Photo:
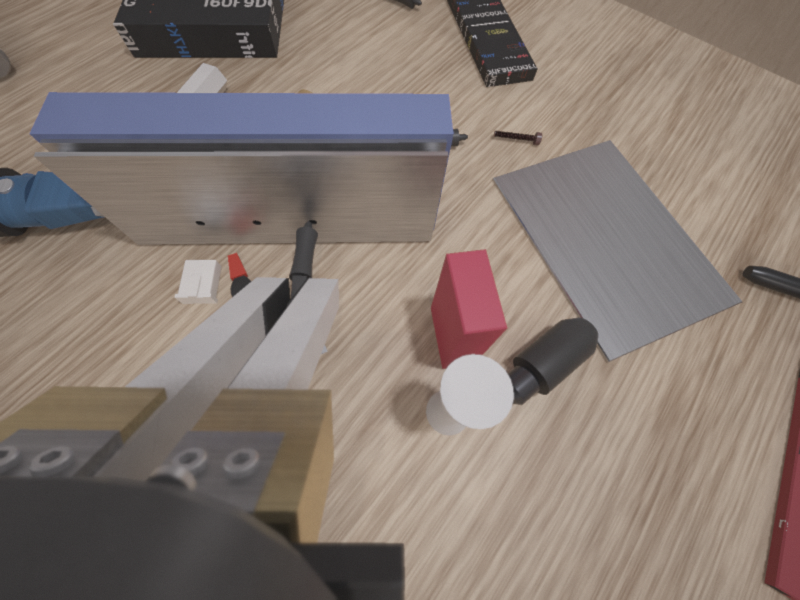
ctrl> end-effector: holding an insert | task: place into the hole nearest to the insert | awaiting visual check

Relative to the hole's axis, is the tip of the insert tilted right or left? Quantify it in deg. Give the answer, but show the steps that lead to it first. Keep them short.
Tip at [308, 222]
30 mm back along its center line: [301, 275]
If it were straight, that would be at [304, 277]
The difference has a component of 3.8 px left
At about 2.27 px/mm, that's 3.8 / 2.27 = 1.7 mm
Its rear end leans asin(1.7 / 30) = 3° that way, so its tip points right
Final answer: 3° right

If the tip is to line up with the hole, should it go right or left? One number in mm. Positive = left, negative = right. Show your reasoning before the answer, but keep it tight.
Tip at [308, 222], hole at [312, 222]
Gap along the axis ≈ 0.7 mm
Pushed straight in, it lands at [308, 221]
Its miss has a component of 3.9 px left
Scale that way ≈ 2.11 px/mm
Offset = 3.9 / 2.11 = 1.8 mm
Final answer: -1.8

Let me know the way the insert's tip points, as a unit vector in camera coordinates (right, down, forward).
[0.01, -0.89, 0.46]

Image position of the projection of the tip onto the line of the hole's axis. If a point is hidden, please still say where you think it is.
[312, 223]
